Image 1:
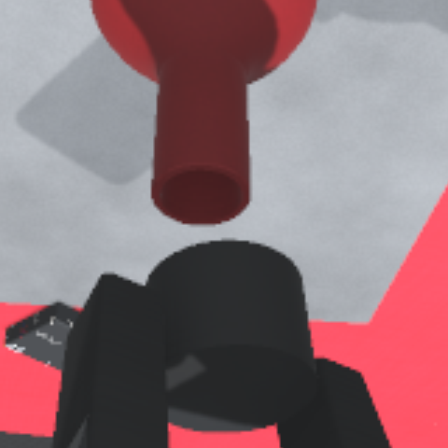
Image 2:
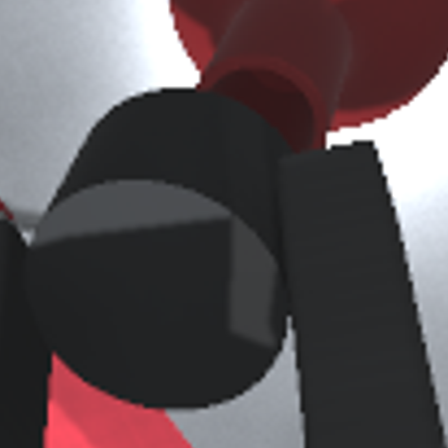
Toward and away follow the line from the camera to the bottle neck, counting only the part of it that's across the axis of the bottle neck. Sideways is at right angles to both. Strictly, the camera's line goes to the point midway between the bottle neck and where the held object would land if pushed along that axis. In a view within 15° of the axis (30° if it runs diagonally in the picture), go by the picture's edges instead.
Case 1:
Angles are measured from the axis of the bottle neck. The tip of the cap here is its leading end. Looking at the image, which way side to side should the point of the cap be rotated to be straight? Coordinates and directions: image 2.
Right

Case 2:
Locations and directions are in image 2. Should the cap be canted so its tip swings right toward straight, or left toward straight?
Right

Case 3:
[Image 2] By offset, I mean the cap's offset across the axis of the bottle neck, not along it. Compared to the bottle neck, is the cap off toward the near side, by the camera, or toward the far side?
Toward the far side, 2 mm.

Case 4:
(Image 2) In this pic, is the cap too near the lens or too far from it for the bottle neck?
Too far

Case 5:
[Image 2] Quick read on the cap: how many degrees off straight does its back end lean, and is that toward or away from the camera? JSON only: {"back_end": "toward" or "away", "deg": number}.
{"back_end": "away", "deg": 4}

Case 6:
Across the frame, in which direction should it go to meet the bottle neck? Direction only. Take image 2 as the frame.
right

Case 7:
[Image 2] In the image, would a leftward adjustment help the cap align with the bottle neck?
No
